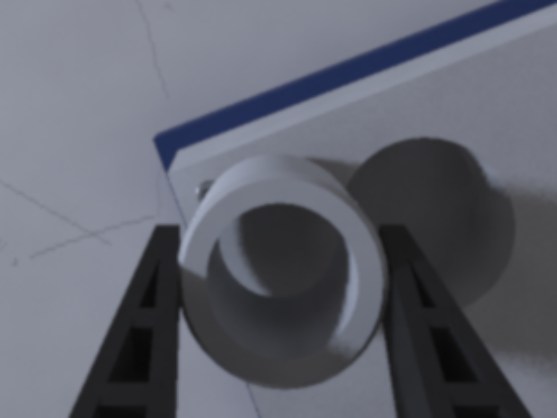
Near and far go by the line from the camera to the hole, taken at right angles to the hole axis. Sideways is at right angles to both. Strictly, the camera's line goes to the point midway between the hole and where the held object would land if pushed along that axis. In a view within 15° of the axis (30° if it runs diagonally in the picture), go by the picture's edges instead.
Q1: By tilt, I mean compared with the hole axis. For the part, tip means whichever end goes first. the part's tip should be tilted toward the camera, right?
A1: yes

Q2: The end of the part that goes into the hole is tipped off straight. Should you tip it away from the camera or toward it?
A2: toward

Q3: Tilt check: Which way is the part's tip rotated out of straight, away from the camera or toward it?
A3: The tip is rotated 5° away from the camera.

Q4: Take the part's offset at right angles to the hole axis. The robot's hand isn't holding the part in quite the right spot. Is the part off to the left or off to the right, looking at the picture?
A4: It's off to the left.

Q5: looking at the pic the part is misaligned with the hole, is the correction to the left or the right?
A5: to the right

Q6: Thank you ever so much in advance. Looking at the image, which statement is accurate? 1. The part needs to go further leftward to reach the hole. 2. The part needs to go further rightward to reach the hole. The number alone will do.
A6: 2
